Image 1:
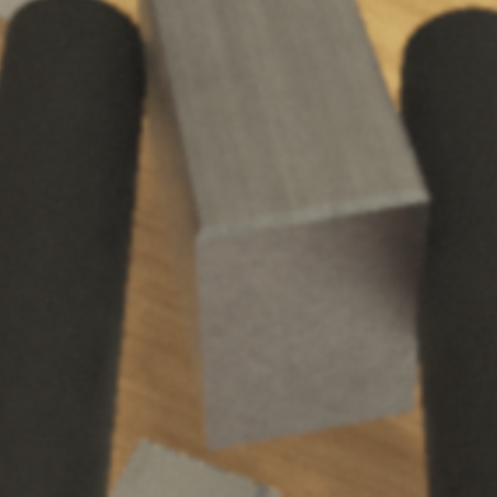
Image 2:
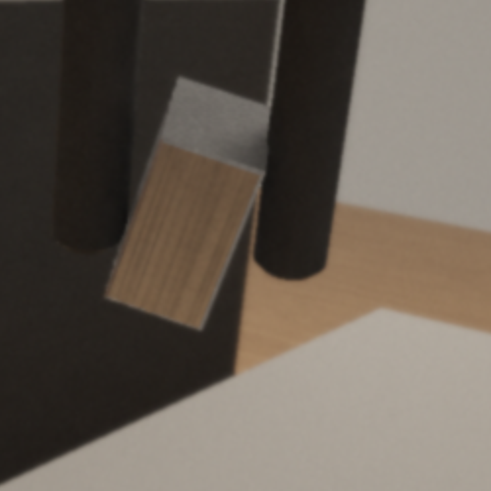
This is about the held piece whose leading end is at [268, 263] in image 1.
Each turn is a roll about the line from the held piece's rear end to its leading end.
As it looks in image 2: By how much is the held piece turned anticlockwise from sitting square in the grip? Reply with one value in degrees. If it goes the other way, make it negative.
-14
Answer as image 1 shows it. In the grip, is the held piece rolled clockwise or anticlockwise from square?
anticlockwise
